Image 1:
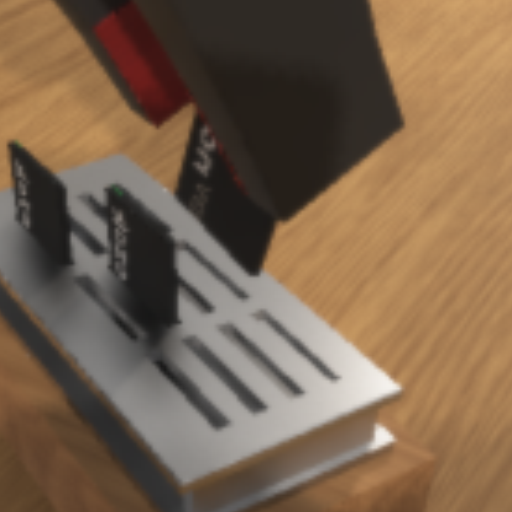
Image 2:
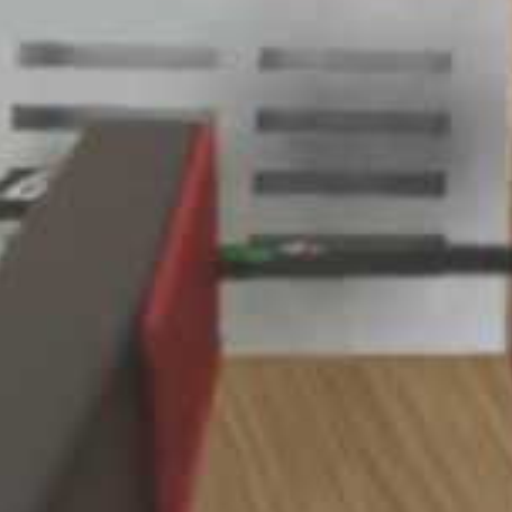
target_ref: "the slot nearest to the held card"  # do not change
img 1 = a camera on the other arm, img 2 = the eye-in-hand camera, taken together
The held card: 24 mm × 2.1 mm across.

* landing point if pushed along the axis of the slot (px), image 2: (349, 198)

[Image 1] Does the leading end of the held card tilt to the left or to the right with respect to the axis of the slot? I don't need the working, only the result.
left

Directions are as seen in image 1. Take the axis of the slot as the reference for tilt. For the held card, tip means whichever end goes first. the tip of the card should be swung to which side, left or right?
right
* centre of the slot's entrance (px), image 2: (350, 184)
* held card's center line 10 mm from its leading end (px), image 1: (229, 184)
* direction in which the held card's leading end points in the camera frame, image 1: [-0.18, 0.69, 0.70]
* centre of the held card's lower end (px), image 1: (215, 234)
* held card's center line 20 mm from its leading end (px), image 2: (363, 259)

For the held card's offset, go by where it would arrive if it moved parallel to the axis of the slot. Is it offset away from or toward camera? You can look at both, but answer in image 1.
Toward

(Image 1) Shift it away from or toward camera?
Away

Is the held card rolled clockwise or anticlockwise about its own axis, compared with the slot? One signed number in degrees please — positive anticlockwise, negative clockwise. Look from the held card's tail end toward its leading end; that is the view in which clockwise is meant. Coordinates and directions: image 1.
0
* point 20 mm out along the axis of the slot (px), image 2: (344, 215)
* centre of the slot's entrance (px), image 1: (223, 372)
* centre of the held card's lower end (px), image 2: (340, 254)
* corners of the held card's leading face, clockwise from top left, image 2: (219, 244), (456, 242), (456, 263), (217, 266)
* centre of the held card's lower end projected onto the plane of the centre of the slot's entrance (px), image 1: (215, 376)
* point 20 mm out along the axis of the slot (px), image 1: (224, 283)

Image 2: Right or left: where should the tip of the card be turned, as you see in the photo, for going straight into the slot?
right
